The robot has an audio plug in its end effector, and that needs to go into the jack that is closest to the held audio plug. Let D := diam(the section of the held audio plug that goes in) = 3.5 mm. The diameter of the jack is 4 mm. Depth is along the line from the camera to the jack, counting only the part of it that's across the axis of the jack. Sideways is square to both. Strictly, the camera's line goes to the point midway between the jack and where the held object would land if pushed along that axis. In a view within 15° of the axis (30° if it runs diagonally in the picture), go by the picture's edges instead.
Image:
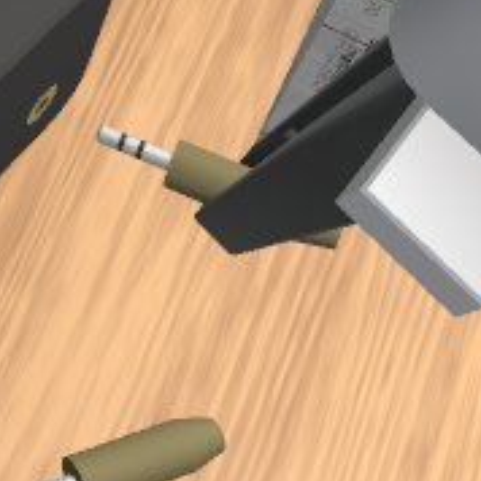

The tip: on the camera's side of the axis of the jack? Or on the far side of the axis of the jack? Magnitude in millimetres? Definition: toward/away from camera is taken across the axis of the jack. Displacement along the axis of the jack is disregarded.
Hard to tell from this view: somewhere between 4.0 mm to the camera's side and 7.0 mm to the far side. A closer look or another angle would help.

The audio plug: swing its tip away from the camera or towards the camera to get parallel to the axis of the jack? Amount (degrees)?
Away, 1 deg
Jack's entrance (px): [41, 104]
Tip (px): [98, 132]
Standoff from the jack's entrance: 10.8 mm
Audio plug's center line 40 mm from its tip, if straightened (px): [291, 277]
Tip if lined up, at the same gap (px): [89, 140]
